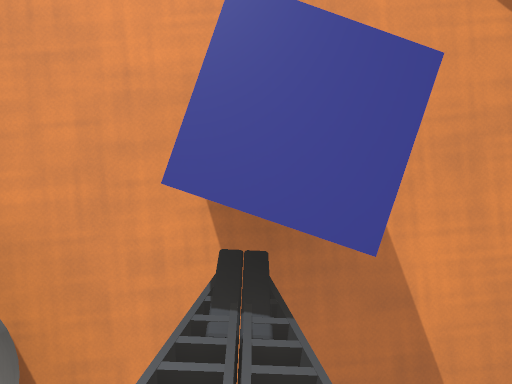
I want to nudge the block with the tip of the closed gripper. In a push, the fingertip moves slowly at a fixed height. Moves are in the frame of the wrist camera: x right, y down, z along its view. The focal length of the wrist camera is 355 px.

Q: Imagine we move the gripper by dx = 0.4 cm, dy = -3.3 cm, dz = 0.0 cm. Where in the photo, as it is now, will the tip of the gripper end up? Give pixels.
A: (253, 170)

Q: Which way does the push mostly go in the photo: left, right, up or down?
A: up

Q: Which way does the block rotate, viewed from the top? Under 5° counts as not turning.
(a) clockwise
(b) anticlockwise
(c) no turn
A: a
